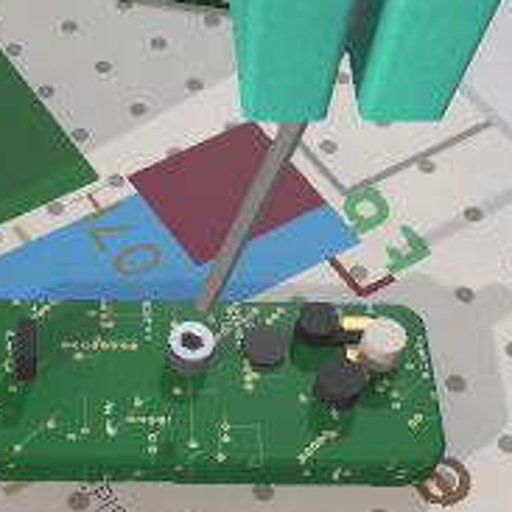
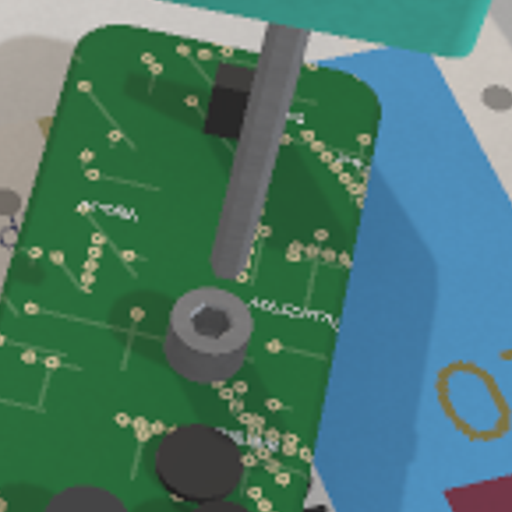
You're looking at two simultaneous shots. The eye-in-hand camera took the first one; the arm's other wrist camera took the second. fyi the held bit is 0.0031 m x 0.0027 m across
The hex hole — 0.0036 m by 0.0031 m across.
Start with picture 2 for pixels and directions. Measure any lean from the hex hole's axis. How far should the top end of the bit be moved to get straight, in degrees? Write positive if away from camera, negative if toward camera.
+10°
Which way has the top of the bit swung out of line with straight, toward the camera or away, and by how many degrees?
Toward the camera, 10°
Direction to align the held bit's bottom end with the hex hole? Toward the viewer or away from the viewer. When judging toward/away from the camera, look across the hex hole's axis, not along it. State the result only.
Away
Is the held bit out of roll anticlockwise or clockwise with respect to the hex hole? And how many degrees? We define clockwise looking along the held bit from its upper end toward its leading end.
Unclear from this view: probably between 14 degrees clockwise and 15 degrees anticlockwise. I'd look again from closer, or from another side.
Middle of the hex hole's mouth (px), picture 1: [191, 340]
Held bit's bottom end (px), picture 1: [203, 306]
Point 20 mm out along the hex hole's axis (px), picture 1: [204, 267]
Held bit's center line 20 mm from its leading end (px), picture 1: [242, 229]
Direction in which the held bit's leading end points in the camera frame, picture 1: [-0.17, 0.54, 0.82]
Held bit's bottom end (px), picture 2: [227, 265]
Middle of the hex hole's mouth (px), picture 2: [211, 320]
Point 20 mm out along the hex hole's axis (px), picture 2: [247, 180]
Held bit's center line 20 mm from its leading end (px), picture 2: [257, 149]
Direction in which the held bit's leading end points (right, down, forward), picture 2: [0.05, 0.41, 0.91]
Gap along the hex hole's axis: 9.4 mm
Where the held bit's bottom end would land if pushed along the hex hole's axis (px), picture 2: [211, 328]
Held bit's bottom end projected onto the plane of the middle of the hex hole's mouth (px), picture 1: [197, 339]
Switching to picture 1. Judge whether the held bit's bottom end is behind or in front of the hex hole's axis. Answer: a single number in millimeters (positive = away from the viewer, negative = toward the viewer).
0.3
